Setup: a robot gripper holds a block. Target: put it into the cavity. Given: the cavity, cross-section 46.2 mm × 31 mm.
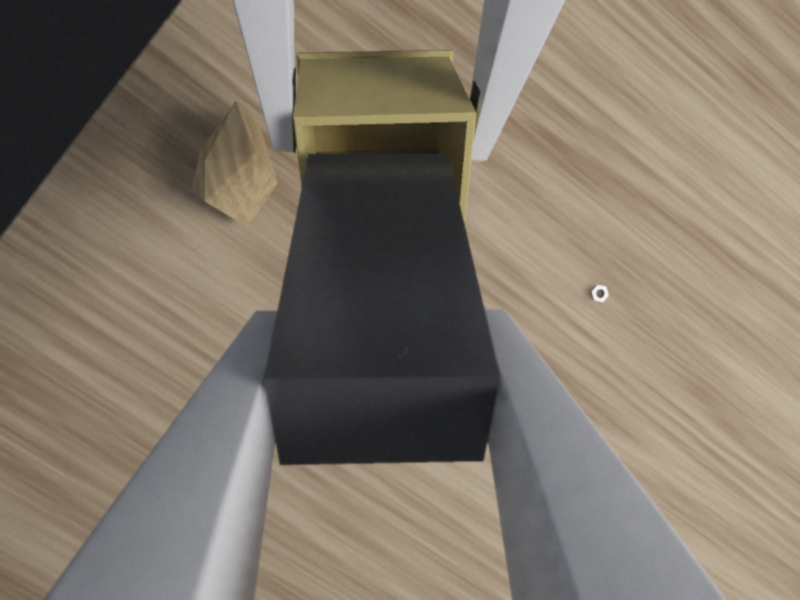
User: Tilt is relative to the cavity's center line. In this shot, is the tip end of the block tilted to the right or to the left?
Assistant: It's tilted to the right.
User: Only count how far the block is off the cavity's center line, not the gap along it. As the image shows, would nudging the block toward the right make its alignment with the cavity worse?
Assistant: No
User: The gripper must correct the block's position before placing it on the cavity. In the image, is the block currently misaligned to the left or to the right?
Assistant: To the left
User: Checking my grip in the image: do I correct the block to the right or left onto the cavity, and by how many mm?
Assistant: Right, 2.9 mm
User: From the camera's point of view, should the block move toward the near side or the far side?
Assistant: Toward the near side.
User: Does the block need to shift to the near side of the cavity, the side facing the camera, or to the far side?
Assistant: near
